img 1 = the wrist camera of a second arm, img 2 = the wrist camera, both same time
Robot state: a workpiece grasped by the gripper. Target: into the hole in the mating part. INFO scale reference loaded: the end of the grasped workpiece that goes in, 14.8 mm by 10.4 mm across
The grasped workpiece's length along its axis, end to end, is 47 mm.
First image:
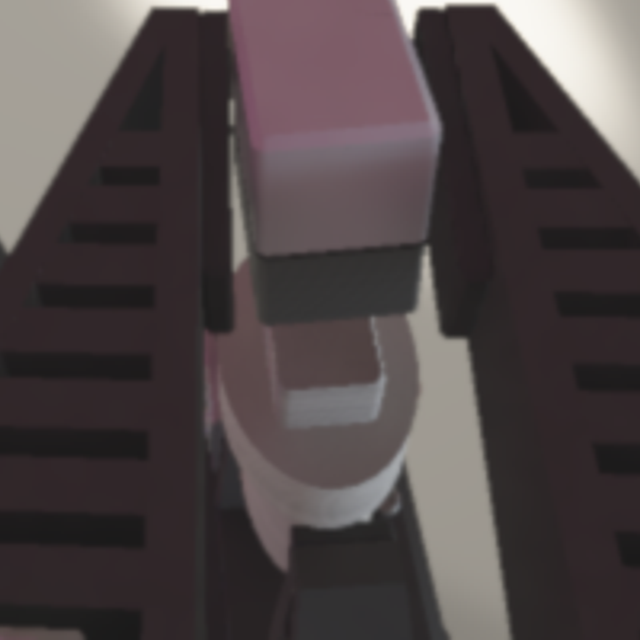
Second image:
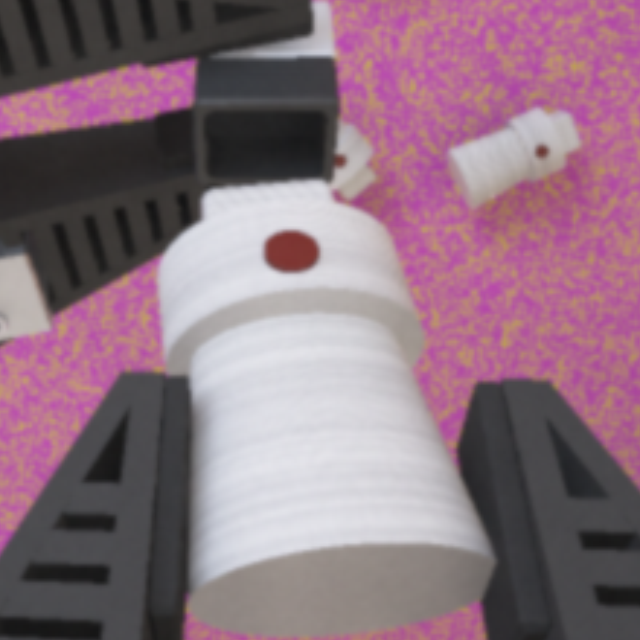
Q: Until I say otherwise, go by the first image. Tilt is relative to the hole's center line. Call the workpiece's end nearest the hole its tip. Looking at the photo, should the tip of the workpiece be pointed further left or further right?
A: It should be pointed further left.
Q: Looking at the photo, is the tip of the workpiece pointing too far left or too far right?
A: It's pointing too far right.
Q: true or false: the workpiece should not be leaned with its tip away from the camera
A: false
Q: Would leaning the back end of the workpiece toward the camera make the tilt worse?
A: No
